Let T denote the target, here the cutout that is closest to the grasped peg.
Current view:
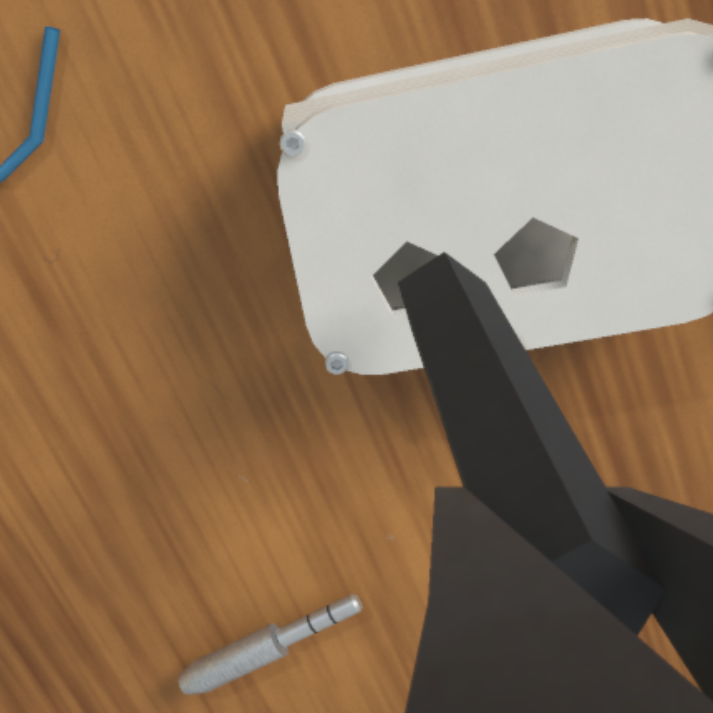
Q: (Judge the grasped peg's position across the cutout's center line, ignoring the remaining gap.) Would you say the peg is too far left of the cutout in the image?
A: No
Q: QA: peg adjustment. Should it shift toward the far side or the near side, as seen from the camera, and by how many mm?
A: Far side, 2.4 mm
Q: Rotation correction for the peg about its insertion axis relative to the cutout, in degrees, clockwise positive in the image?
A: -12
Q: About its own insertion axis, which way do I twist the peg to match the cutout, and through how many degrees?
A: Counterclockwise, through 12 degrees.
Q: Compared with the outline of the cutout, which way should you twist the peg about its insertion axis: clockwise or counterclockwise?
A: Twist it counterclockwise.
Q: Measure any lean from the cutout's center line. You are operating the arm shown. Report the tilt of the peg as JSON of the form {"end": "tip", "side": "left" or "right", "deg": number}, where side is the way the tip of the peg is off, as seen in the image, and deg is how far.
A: {"end": "tip", "side": "left", "deg": 2}
